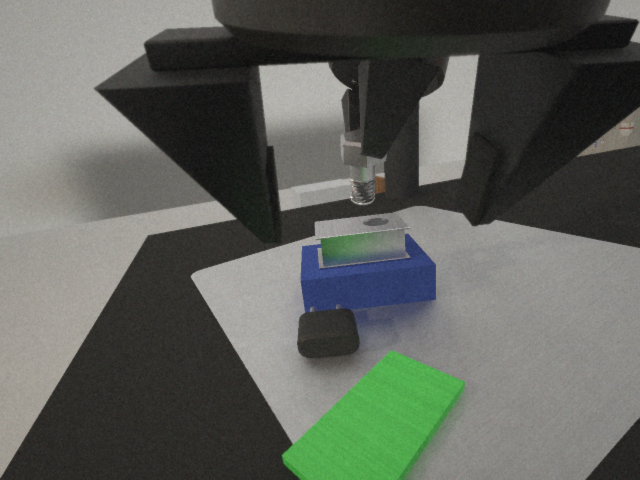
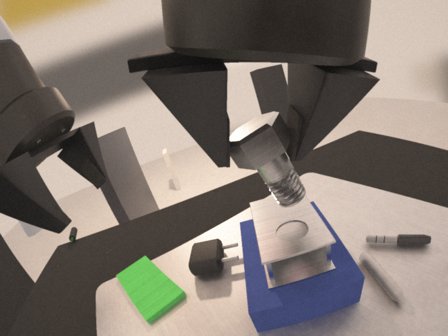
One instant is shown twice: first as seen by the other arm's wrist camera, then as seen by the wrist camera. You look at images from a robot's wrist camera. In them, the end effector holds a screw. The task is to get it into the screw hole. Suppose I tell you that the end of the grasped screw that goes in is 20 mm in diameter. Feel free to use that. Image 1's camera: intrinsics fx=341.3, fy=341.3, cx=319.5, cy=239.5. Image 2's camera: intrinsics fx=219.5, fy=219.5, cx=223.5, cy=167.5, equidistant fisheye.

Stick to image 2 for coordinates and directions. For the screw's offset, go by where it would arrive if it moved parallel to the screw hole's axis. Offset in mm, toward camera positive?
-9.3 mm
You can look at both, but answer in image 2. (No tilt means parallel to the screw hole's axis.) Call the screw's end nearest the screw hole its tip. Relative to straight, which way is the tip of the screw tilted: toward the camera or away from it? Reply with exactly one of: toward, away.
away
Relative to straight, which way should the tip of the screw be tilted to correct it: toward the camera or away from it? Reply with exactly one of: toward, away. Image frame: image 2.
toward
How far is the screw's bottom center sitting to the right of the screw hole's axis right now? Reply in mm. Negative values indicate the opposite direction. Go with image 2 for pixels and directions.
3.6
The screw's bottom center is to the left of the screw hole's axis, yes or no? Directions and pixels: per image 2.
no
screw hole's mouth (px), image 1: x=375, y=221
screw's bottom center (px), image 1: x=362, y=199
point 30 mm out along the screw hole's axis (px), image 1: x=373, y=185
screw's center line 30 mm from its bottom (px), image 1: x=362, y=164
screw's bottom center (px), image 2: x=292, y=197
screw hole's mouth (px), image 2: x=292, y=230
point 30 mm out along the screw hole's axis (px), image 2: x=284, y=190
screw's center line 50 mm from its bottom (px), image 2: x=252, y=130
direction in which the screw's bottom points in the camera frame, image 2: [0.55, 0.77, 0.31]
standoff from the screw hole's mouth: 18.9 mm
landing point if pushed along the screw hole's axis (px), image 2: x=296, y=220
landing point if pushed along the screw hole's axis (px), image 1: x=364, y=221
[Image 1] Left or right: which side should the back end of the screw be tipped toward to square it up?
Left
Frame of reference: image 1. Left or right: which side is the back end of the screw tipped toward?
Right
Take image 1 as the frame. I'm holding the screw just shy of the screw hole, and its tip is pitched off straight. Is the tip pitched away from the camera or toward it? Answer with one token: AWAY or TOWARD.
AWAY
